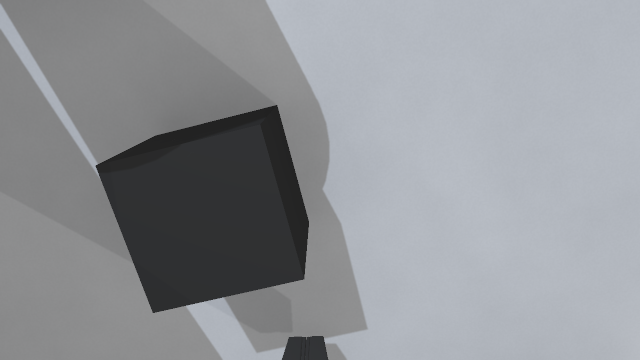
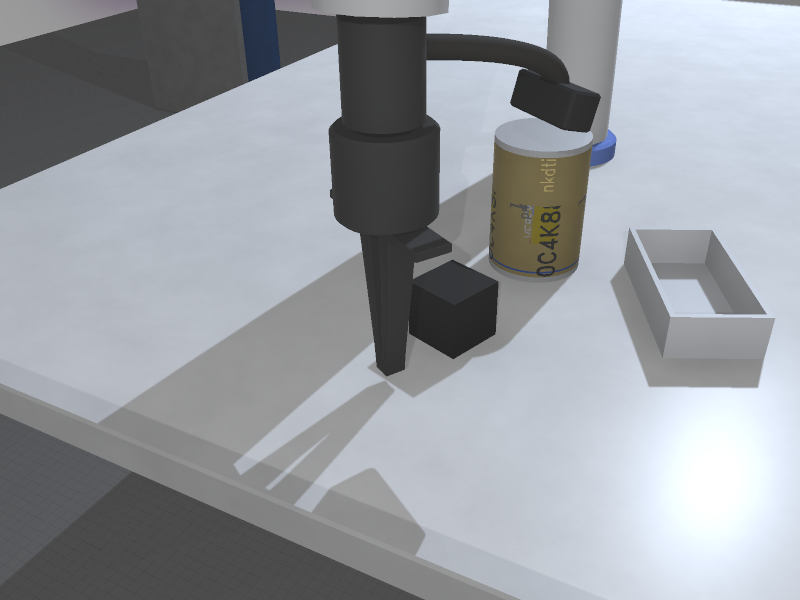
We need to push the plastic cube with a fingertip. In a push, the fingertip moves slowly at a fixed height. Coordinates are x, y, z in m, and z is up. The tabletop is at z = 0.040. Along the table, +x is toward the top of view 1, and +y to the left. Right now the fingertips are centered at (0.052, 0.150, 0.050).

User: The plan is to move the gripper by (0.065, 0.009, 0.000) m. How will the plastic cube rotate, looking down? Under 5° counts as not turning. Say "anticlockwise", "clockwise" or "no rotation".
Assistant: anticlockwise

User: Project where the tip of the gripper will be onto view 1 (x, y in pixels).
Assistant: (279, 186)

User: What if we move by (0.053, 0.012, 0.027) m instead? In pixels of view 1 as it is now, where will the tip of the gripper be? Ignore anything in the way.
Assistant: (260, 251)

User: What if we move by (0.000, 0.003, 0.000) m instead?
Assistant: (299, 353)
